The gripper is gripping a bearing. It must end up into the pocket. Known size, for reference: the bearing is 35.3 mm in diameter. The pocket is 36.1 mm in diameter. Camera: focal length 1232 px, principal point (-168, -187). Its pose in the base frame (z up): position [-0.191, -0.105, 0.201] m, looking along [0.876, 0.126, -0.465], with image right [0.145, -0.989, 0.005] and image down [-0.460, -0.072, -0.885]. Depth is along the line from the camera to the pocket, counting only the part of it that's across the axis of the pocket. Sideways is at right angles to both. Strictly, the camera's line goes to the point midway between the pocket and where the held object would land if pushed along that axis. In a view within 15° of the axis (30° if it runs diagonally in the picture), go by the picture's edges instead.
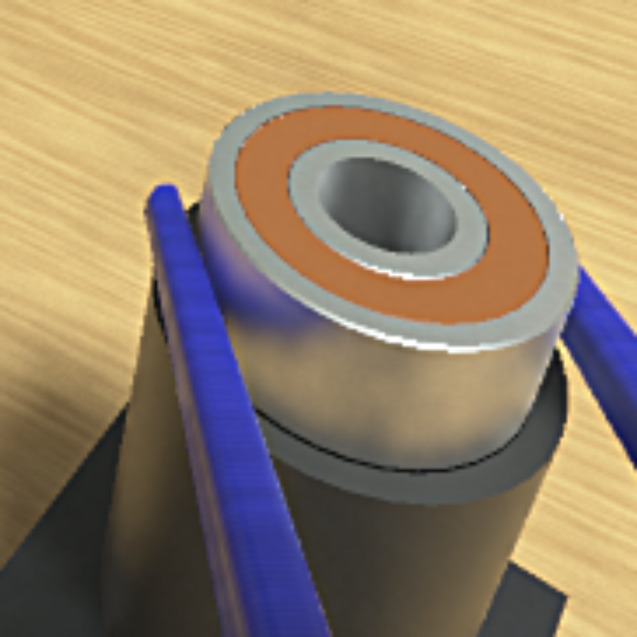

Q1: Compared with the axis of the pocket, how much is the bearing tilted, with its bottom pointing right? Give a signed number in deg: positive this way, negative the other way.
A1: 0
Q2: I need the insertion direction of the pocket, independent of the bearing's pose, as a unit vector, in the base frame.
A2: [0.00, 0.00, -1.00]
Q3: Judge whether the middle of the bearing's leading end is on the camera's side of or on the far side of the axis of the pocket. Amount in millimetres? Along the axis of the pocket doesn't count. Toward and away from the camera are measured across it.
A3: 0.0 mm
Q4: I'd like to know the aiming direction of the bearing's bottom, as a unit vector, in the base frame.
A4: [0.00, 0.00, -1.00]
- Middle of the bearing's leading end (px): (352, 318)
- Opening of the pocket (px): (350, 318)
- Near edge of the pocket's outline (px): (312, 447)
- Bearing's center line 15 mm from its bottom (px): (381, 217)
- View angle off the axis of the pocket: 45°
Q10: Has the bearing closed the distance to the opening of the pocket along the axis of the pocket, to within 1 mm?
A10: Yes
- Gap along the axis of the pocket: 0.2 mm
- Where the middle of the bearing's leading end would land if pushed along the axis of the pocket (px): (352, 319)
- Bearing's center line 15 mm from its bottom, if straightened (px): (382, 217)
